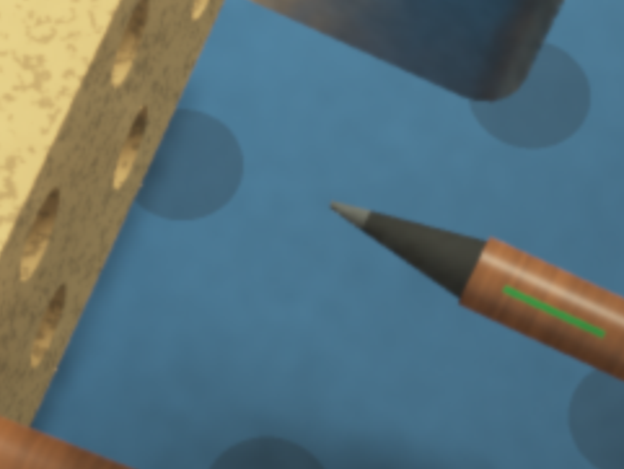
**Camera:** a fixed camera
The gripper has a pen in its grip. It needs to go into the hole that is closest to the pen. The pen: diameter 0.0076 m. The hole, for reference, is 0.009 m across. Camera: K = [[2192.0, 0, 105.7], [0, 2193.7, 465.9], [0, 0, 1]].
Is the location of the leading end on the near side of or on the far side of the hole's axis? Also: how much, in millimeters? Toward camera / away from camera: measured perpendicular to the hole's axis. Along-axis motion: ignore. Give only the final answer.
2.2 mm to the far side

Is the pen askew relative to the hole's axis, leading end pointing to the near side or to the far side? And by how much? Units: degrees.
1° to the near side

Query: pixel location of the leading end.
[330, 204]

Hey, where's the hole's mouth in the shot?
[131, 147]

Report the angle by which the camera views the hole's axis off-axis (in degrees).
80

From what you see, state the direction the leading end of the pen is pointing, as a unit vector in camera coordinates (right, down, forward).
[-0.90, -0.43, 0.11]

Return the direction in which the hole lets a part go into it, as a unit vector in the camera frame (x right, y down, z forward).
[-0.92, -0.36, 0.14]

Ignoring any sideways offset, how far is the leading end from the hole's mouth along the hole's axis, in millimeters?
21.2 mm

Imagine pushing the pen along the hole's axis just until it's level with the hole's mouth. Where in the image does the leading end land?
[139, 133]

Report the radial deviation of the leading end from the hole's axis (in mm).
2.7
